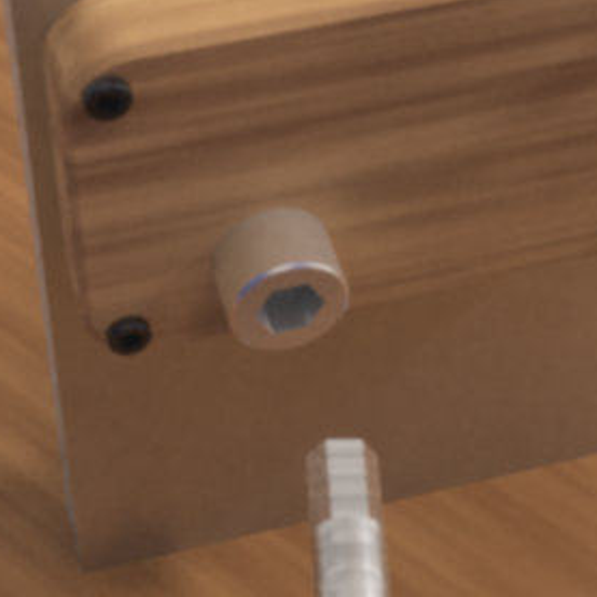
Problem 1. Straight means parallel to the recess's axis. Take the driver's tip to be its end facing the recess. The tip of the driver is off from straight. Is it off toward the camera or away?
toward
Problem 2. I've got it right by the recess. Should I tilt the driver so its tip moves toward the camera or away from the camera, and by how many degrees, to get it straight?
Tip away from the camera, 4.2°
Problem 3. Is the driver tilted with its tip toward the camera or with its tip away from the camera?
It's tilted 4.2° with its tip toward the camera.
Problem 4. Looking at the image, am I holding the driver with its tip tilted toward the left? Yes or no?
No
